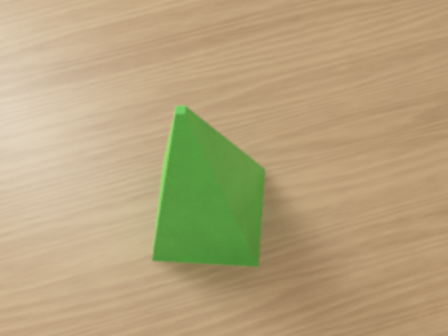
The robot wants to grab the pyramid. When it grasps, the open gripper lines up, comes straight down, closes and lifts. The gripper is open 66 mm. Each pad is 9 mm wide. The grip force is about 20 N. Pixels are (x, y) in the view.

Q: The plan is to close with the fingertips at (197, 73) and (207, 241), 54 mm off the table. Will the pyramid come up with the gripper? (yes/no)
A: yes
